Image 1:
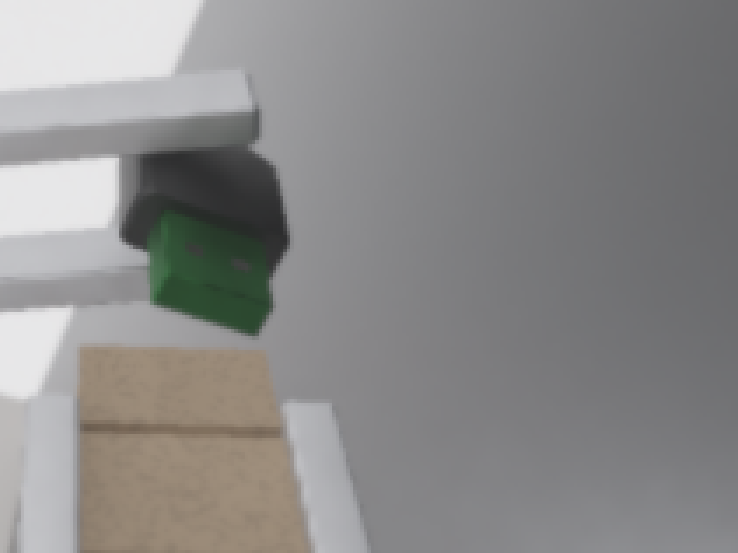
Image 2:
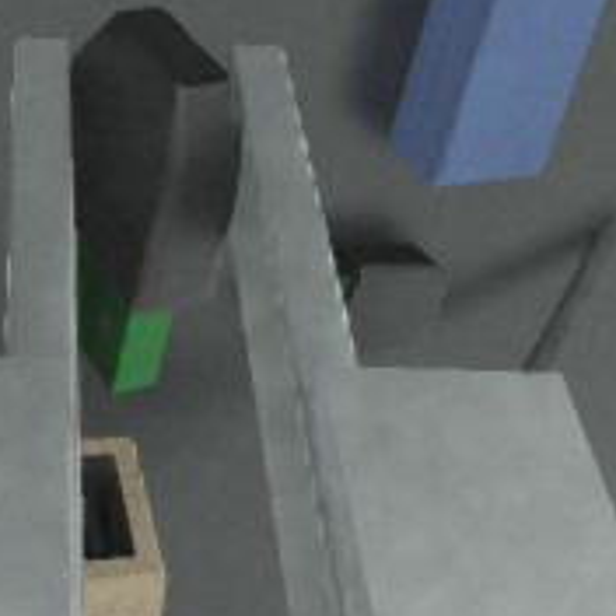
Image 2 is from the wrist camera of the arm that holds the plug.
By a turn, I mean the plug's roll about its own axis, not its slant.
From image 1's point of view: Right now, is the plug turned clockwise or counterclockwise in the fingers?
clockwise
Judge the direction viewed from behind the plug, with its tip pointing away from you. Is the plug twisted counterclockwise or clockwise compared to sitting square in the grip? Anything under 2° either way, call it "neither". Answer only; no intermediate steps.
counterclockwise
